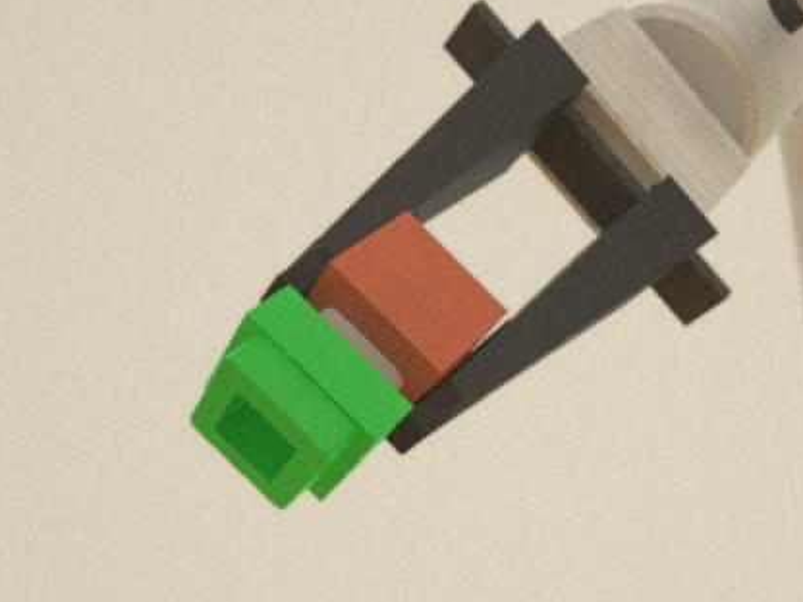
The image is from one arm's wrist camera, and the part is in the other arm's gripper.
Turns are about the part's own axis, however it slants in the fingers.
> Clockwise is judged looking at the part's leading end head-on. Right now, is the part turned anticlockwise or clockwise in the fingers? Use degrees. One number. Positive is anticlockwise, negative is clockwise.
4
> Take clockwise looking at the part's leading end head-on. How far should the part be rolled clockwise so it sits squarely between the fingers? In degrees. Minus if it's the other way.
4
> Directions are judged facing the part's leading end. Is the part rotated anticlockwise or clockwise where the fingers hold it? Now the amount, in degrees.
Anticlockwise, 4°
